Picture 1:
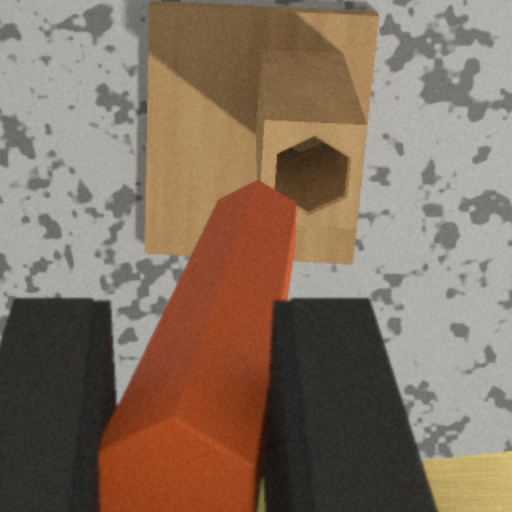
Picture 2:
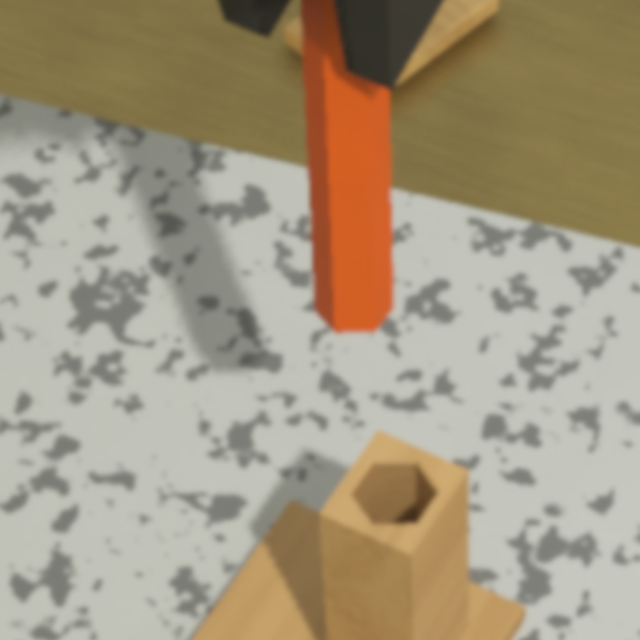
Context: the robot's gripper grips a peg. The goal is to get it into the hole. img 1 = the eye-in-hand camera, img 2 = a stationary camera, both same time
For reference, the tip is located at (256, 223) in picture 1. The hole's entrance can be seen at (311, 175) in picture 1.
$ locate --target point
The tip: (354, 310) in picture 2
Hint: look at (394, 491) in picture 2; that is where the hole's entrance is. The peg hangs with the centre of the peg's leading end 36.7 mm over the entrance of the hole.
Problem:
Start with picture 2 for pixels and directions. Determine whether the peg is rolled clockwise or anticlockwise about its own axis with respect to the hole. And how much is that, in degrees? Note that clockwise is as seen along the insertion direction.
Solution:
2 degrees anticlockwise
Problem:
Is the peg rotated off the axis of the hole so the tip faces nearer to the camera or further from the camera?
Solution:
nearer
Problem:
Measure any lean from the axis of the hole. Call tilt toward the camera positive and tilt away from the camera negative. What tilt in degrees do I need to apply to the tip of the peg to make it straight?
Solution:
-11°
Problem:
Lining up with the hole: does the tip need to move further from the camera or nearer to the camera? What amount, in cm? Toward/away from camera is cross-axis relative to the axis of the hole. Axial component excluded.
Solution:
1.11 cm nearer
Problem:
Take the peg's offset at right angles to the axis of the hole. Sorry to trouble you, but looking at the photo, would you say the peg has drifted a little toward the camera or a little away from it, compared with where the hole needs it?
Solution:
away
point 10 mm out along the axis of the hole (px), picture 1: (314, 196)
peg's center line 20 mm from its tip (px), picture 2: (350, 217)
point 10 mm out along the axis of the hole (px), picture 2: (393, 457)
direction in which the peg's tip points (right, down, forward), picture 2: [0.02, 0.72, 0.69]
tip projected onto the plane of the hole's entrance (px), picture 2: (359, 440)
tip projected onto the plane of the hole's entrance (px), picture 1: (254, 138)
